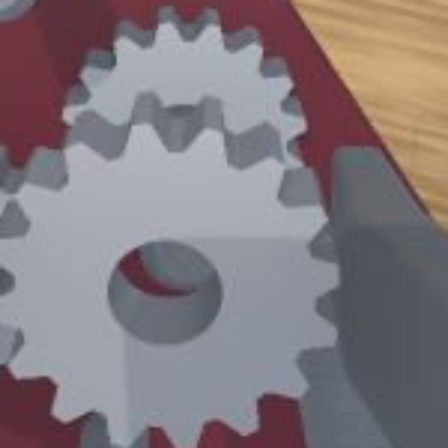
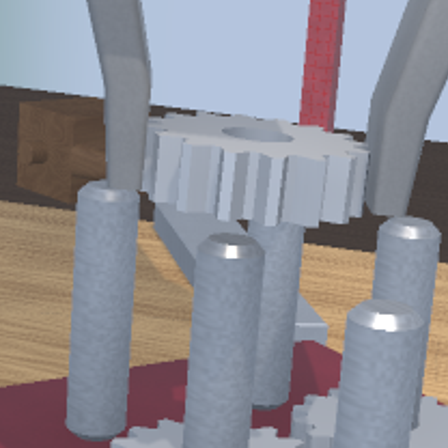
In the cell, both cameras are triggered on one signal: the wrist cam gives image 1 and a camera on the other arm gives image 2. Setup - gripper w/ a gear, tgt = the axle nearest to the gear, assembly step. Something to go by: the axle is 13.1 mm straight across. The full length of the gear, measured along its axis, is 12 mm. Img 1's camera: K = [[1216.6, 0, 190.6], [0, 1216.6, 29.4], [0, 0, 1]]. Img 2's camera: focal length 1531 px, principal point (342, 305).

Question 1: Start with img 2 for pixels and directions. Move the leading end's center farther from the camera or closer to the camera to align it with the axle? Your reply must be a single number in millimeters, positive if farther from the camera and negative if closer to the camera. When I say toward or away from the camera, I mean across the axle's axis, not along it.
4.6
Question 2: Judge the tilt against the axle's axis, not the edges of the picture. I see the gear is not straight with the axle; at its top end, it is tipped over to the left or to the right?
It is tipped to the right.
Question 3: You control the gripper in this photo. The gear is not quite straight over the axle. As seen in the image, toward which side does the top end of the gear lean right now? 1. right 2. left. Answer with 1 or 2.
1
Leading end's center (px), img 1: (167, 249)
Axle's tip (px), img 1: (187, 252)
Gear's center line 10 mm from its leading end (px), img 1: (165, 285)
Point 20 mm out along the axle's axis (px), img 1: (190, 324)
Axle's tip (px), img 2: (232, 239)
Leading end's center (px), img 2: (250, 198)
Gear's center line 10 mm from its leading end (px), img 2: (256, 145)
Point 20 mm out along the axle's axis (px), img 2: (240, 136)
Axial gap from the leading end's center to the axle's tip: 9.4 mm
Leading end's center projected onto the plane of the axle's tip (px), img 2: (246, 246)
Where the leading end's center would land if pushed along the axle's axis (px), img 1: (167, 220)
